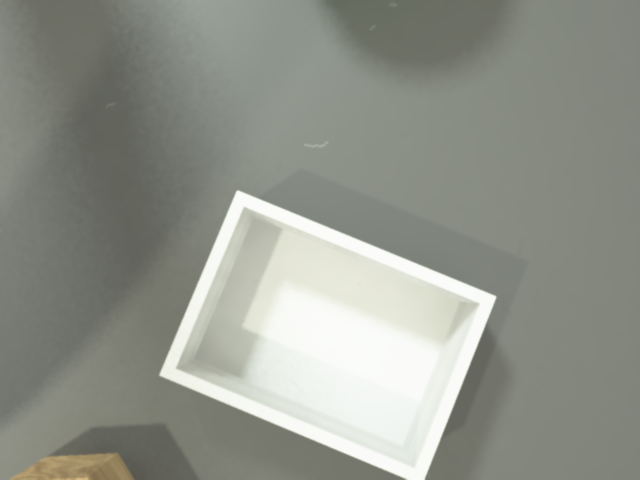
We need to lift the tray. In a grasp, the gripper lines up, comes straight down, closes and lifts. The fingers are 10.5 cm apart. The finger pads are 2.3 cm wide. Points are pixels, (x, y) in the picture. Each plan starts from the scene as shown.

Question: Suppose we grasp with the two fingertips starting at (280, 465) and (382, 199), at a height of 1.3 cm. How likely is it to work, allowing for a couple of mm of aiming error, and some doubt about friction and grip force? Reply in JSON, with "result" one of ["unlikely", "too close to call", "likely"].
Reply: {"result": "likely"}

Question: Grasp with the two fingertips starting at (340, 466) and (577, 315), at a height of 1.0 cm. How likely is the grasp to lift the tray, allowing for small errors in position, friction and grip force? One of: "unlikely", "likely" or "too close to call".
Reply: unlikely

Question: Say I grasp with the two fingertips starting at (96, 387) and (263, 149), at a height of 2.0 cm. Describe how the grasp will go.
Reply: It slips out as the fingers close.

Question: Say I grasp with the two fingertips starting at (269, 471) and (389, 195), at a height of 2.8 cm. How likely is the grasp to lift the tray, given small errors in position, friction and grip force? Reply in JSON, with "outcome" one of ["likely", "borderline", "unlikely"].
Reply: {"outcome": "likely"}
